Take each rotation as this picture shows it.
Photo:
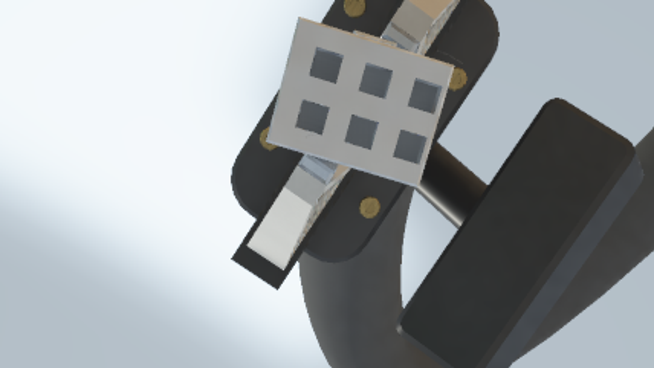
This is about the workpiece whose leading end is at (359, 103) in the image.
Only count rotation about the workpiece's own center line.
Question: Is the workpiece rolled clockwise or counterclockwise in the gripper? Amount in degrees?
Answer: 17.9 degrees counterclockwise
